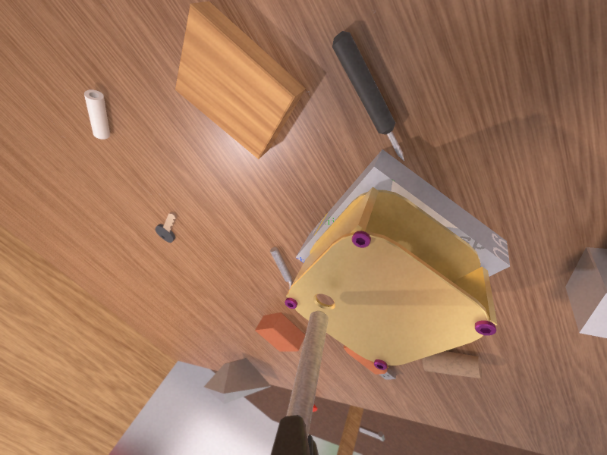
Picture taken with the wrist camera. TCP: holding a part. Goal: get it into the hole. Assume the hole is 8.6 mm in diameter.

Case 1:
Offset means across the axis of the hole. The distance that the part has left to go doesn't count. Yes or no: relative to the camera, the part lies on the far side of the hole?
No
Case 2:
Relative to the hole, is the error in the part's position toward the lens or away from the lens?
Toward the lens
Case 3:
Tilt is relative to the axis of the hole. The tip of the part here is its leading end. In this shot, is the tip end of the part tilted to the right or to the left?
It's tilted to the left.
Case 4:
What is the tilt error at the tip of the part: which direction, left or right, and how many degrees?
Left, 9°
